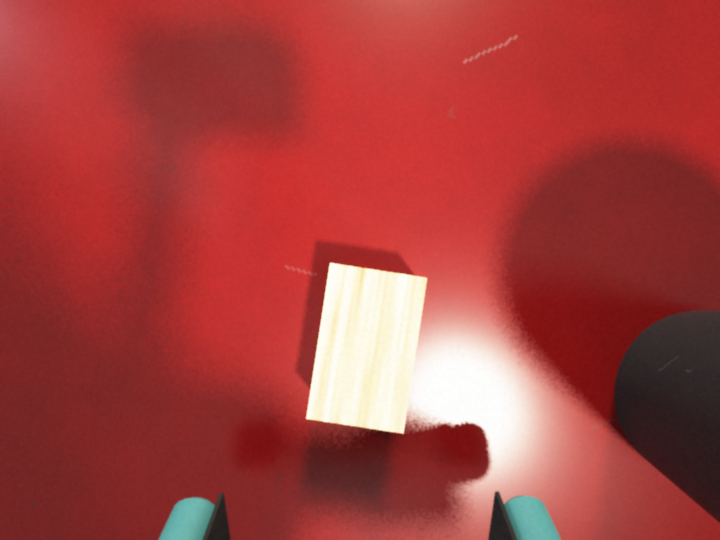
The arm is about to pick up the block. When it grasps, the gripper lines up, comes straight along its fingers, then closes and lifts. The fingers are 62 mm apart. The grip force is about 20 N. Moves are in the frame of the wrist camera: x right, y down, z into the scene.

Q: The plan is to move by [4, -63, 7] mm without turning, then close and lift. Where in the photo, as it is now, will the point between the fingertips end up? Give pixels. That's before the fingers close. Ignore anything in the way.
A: [374, 253]

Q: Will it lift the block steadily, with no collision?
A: Yes.

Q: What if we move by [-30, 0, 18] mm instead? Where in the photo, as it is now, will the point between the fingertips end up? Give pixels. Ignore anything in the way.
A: [252, 479]

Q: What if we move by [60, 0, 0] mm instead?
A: [615, 518]

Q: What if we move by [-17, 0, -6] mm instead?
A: [281, 534]

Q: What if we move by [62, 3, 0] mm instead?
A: [623, 532]
